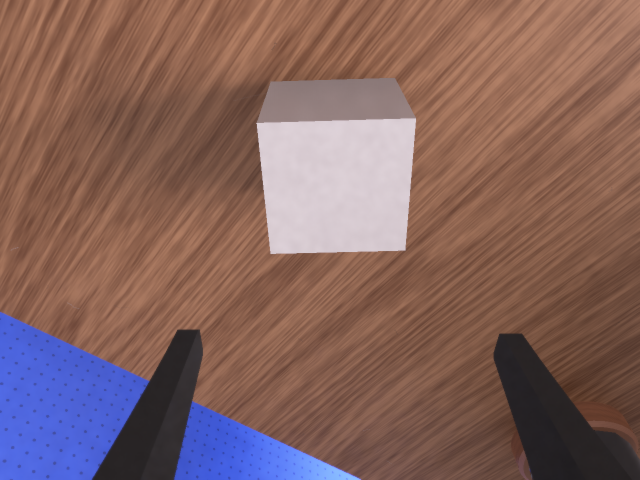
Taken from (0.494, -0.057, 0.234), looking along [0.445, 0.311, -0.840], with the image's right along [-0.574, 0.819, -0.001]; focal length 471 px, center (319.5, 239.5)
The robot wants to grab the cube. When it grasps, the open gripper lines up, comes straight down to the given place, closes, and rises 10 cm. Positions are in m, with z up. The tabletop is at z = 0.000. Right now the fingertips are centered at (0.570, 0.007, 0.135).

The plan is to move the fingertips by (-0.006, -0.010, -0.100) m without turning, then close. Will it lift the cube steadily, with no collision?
Yes

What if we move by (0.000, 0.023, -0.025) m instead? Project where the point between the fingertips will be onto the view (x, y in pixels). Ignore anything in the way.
(397, 317)

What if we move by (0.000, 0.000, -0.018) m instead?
(346, 301)
